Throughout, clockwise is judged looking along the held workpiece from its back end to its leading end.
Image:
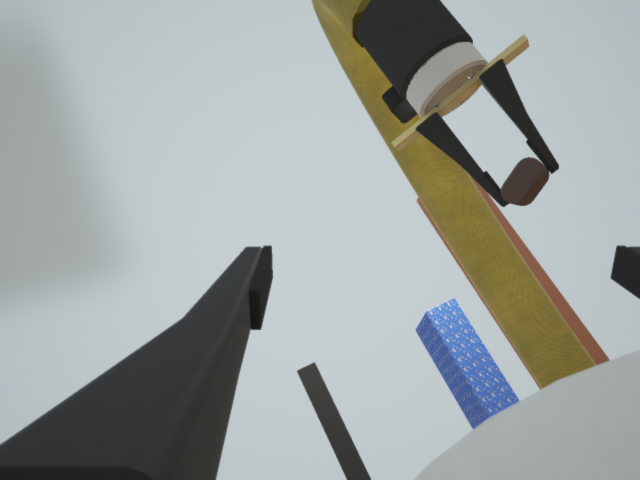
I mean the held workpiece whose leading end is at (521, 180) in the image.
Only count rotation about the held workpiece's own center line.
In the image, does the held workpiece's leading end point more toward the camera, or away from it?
Toward
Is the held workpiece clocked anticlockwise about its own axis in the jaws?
No
